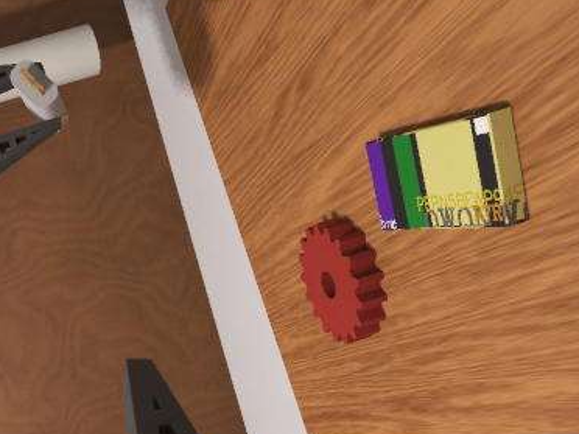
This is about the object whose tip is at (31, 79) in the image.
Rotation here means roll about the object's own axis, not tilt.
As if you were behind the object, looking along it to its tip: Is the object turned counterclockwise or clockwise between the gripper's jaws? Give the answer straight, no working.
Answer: clockwise
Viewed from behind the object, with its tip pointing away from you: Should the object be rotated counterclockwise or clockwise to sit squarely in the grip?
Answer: counterclockwise
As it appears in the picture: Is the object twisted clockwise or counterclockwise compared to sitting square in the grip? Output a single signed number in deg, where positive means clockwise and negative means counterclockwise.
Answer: -29
